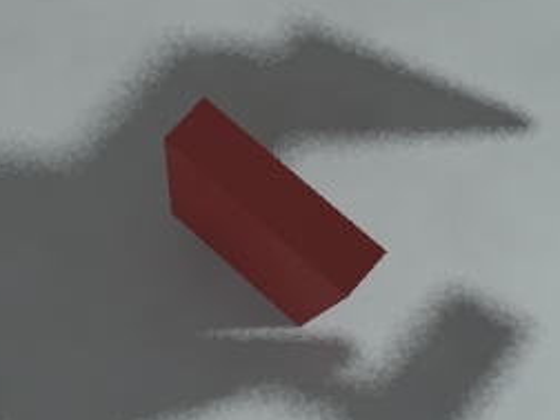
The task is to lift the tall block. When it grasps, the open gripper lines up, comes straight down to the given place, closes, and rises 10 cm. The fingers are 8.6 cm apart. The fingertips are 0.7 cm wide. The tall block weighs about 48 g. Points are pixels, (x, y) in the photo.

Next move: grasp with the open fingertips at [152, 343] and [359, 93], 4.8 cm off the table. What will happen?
It's held firmly, and lifts cleanly.
